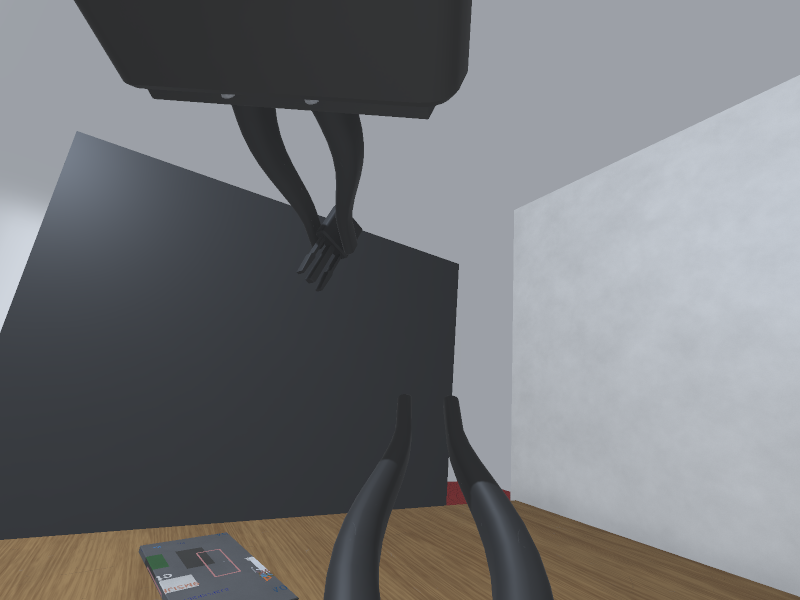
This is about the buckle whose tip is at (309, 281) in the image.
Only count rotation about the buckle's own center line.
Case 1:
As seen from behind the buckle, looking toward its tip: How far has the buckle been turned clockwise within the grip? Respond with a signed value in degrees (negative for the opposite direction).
31
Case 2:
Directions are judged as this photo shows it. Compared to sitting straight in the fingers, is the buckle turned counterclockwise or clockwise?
Counterclockwise
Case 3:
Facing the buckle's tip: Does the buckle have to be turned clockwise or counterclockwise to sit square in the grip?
Clockwise
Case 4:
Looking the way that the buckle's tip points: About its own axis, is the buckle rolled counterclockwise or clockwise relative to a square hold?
Clockwise
